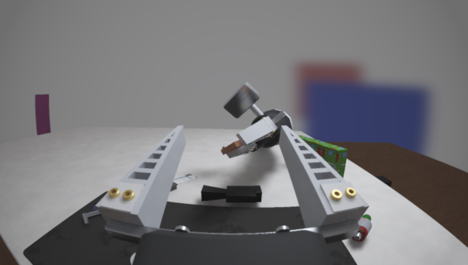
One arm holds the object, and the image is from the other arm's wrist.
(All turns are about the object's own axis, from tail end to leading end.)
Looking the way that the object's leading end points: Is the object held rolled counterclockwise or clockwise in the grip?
counterclockwise
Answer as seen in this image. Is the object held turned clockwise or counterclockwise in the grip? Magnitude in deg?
clockwise, 9°
